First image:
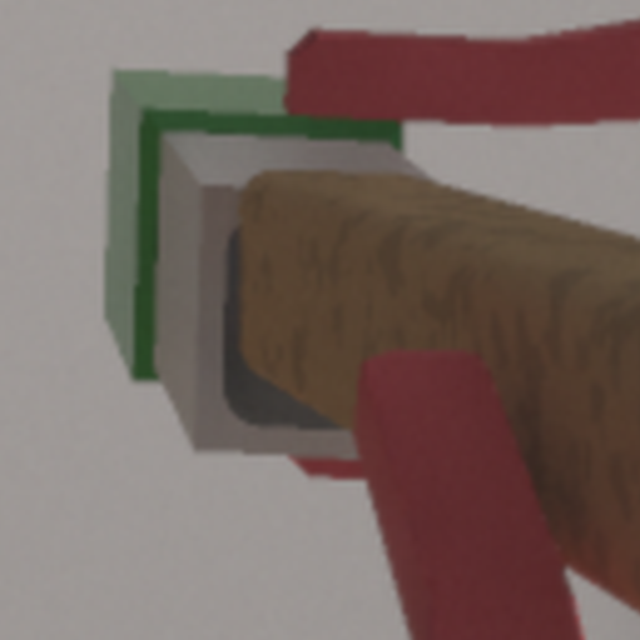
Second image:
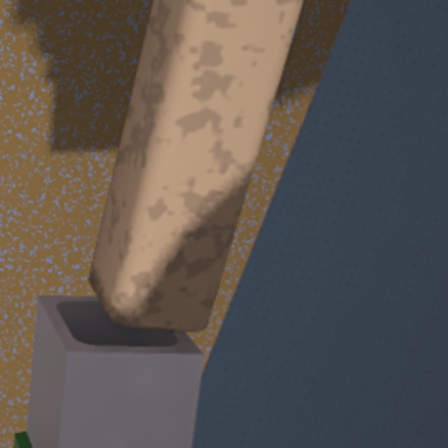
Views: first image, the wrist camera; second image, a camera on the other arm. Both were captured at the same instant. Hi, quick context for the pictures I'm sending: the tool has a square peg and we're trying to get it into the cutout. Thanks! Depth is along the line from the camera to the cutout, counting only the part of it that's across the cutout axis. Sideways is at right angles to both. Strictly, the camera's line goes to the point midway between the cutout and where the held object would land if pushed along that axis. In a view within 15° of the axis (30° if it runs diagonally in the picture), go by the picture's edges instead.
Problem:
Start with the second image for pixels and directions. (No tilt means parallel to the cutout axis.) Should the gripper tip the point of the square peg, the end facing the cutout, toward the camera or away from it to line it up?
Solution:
Toward the camera

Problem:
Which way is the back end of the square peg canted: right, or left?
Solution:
It's canted right.

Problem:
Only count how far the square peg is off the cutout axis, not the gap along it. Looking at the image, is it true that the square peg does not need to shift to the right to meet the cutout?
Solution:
Yes

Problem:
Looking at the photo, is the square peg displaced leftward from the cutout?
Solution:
No

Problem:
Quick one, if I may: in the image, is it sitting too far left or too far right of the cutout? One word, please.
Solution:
right
